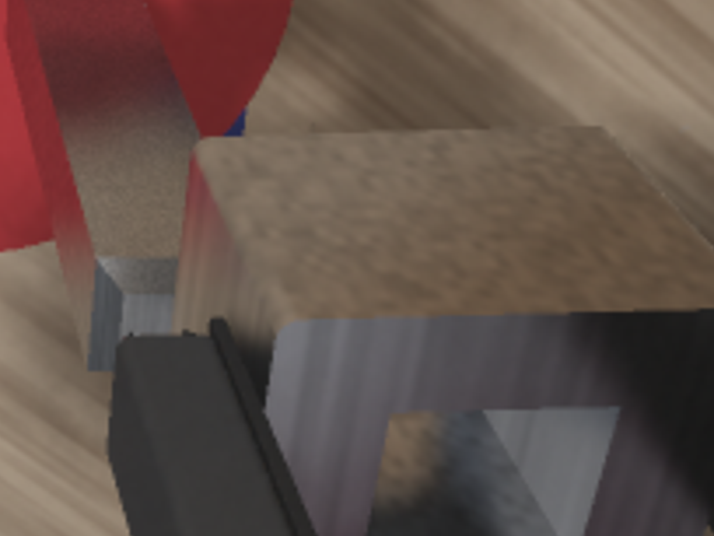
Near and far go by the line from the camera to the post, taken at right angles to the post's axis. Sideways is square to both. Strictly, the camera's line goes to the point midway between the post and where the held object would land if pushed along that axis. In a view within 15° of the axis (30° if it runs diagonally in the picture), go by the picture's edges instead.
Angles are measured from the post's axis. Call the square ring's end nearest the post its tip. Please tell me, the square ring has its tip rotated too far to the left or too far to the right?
Too far to the left.
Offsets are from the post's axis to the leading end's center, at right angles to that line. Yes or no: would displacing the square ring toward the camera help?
No
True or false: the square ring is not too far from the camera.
True
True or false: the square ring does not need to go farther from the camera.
False
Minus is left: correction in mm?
-15.6 mm
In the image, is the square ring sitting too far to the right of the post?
Yes
